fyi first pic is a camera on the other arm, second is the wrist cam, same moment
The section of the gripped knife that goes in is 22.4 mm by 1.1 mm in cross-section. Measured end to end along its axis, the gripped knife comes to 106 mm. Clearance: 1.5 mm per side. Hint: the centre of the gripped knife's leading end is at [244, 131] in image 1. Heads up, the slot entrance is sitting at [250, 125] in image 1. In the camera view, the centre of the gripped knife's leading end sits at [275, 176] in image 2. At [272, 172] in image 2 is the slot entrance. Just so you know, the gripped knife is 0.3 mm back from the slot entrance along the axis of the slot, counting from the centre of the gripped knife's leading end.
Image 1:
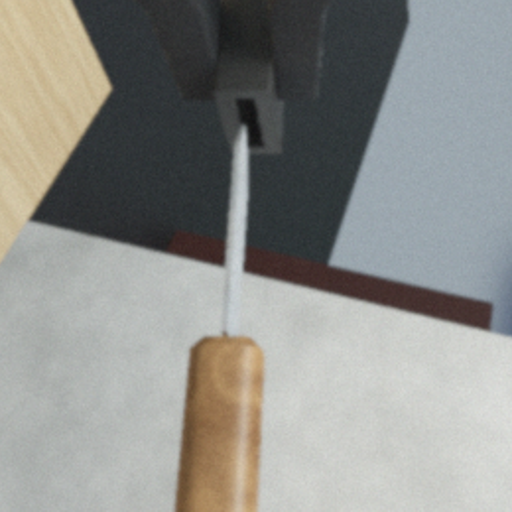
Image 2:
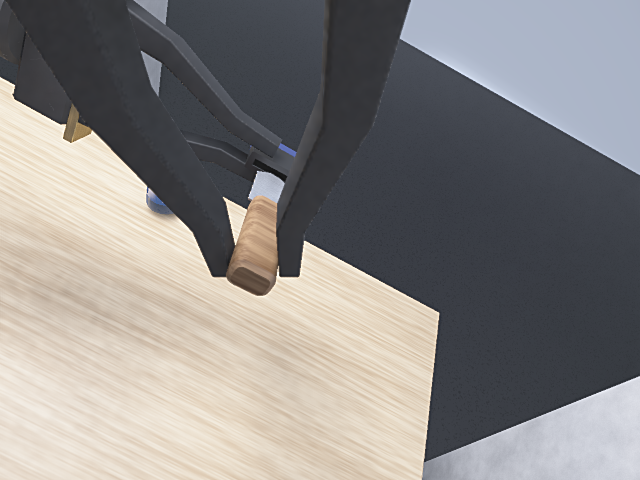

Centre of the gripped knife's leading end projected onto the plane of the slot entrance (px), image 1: [244, 130]
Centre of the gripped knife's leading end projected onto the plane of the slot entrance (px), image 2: [275, 176]
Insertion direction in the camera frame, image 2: [-0.02, -0.56, 0.83]
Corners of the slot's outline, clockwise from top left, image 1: [234, 99], [254, 99], [264, 147], [246, 147]
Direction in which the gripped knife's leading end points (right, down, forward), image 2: [0.02, -0.54, 0.84]

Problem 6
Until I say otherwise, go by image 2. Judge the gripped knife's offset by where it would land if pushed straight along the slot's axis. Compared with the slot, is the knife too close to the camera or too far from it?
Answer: Too far

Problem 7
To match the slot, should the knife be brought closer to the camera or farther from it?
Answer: Closer
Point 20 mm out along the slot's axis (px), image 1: [245, 214]

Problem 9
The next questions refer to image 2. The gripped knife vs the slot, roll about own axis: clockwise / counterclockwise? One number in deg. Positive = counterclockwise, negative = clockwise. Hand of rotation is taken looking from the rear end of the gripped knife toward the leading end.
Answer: -1.8

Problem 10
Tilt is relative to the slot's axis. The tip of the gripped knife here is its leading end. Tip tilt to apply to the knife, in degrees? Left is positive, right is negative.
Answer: +2.4°
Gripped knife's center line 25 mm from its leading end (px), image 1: [236, 242]

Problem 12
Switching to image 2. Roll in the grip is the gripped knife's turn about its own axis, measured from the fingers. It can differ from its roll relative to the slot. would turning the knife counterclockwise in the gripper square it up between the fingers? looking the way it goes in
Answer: yes

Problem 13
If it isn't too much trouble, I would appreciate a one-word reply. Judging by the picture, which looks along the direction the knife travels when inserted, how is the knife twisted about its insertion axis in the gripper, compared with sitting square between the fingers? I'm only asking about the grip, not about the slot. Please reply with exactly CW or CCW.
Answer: CW
